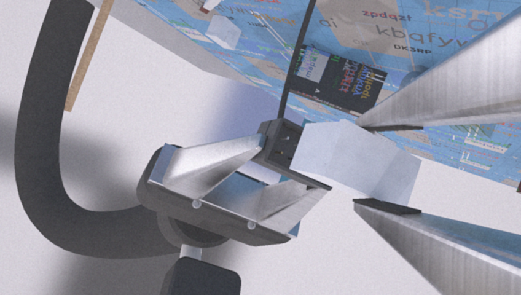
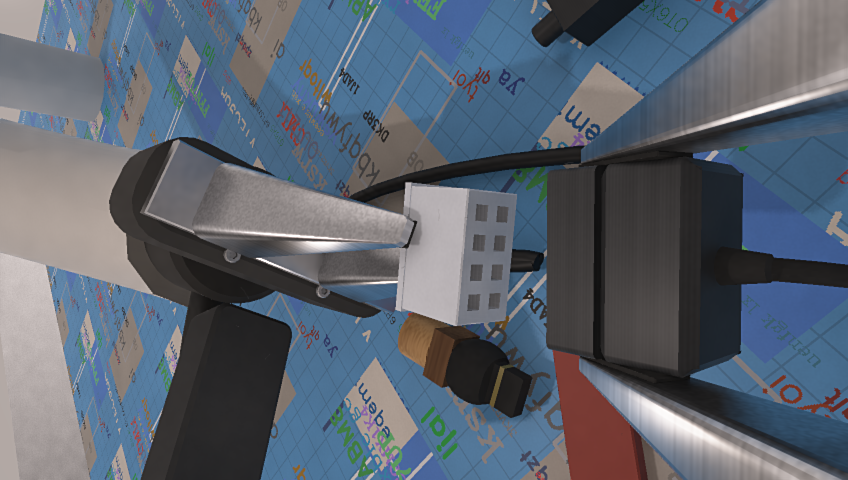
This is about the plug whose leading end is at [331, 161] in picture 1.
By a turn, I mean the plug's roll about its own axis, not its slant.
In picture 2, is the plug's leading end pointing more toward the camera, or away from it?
Toward
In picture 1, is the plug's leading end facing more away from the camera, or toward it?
Away
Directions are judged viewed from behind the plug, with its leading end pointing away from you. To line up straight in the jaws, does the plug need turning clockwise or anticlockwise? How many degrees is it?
Anticlockwise, 21.1 deg
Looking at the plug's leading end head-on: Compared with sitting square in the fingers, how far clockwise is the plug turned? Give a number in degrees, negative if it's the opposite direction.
-21.1
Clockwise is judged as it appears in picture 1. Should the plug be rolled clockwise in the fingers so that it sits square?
No
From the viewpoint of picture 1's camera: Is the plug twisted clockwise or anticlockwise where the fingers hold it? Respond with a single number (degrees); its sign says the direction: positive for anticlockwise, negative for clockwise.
-21.1
